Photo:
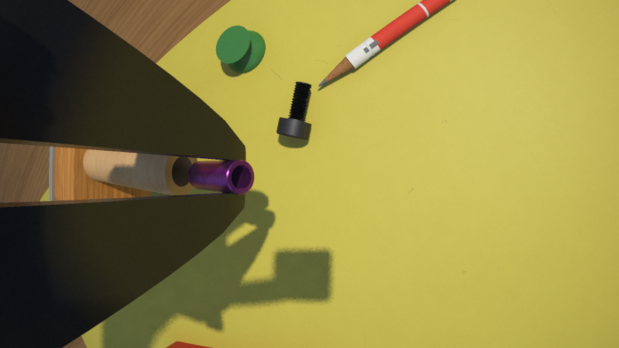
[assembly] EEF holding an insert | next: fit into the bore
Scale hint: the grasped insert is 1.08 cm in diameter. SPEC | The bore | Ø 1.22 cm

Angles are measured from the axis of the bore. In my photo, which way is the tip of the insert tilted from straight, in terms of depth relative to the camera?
Away from the camera

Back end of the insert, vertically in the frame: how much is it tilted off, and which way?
2°, up

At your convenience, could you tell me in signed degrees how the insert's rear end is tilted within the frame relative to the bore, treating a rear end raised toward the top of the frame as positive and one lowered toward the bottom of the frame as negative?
+2°
